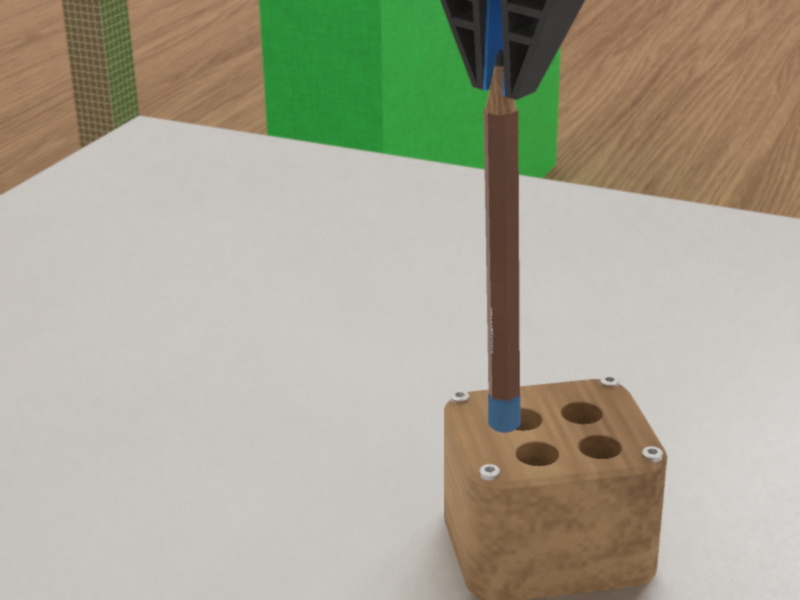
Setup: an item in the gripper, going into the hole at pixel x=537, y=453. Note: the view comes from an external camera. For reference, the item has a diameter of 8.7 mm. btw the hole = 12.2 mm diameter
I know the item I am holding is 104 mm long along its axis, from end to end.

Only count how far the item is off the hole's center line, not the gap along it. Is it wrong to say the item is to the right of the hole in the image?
Yes
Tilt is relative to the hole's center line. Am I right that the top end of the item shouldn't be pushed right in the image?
No
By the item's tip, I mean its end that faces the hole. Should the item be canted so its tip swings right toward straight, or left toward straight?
Left
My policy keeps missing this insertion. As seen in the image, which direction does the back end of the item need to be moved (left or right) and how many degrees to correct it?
Right, 2 degrees
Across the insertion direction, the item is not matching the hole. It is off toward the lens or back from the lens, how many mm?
Toward the lens, 11.1 mm.
